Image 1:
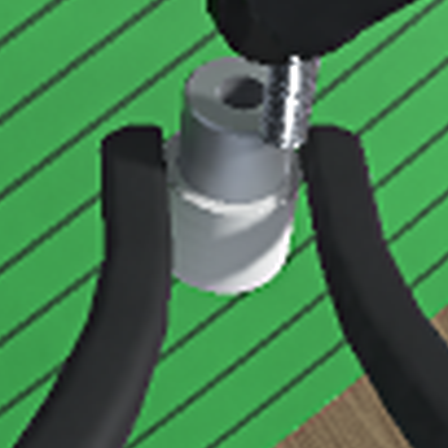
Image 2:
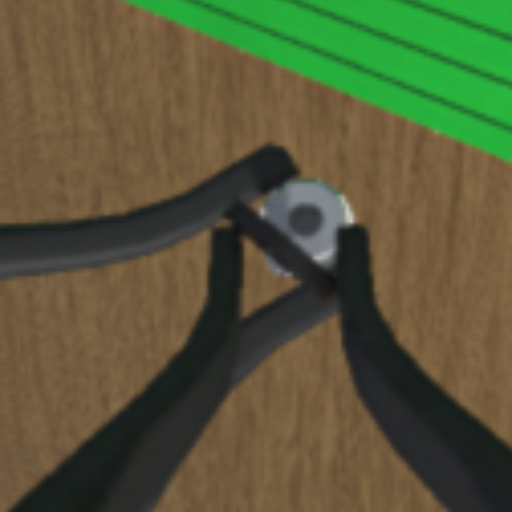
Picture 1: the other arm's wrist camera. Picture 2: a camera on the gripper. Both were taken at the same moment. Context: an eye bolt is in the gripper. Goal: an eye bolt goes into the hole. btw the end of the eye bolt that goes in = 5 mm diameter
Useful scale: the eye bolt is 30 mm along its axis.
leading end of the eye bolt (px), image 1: (283, 133)
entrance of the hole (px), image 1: (243, 92)
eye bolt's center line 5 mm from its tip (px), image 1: (289, 96)
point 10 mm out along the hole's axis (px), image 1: (252, 18)
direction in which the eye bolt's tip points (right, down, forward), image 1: [0.00, 0.74, 0.67]
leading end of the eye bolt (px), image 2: (282, 259)
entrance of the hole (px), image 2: (305, 219)
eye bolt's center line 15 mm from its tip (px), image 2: (281, 252)
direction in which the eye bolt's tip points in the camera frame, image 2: [0.11, 0.14, 0.98]
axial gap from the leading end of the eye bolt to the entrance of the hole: 0.1 mm
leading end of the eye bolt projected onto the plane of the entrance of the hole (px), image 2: (282, 259)
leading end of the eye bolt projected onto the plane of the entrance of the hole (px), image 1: (282, 134)
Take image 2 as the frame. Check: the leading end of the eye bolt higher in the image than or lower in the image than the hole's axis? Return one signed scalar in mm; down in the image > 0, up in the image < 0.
6.1
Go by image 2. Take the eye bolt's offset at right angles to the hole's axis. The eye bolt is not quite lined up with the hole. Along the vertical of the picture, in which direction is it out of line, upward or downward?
Downward
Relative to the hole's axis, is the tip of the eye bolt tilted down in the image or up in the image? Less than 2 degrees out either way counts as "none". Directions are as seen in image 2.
none
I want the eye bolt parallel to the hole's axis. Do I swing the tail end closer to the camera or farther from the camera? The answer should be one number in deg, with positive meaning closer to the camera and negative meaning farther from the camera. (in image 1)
0.0
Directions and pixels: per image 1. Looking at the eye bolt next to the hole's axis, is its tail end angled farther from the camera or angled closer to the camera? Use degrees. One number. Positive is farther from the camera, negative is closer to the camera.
0.0
